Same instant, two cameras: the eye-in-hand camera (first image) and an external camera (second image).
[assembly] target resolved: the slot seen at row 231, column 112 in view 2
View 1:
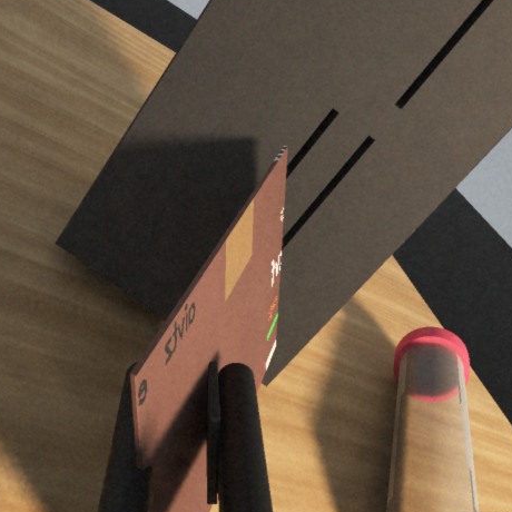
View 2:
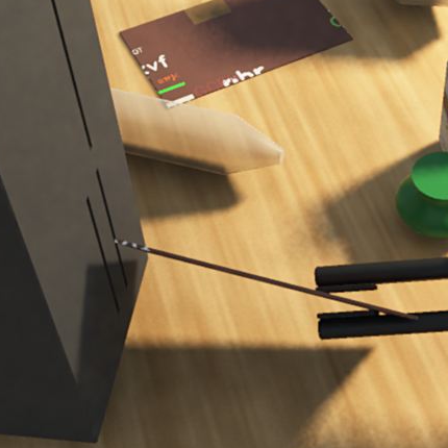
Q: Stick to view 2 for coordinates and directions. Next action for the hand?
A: Tilt the held card's rear end 10° up in the image and 4° toward the camera, pivoting on its leading end. Roll it 34° clockwise, as seen from its rear end. Move the held card 3.8 mm up in the image and 4.9 mm toward the camera. Then push it straight in.
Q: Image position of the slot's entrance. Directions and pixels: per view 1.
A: (296, 227)
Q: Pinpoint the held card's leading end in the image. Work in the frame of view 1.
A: (279, 253)
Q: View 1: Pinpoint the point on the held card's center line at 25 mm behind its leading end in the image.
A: (254, 306)
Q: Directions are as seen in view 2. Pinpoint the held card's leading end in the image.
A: (132, 246)
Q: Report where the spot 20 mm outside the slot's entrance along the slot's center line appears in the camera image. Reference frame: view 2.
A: (178, 237)
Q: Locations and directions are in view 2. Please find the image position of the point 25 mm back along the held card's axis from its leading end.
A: (212, 266)
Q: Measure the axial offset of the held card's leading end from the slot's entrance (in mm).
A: 4.9 mm
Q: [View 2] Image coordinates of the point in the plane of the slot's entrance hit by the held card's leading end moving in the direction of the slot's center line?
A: (116, 244)
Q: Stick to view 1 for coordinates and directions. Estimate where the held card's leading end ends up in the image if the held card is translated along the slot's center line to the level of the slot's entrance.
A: (280, 246)
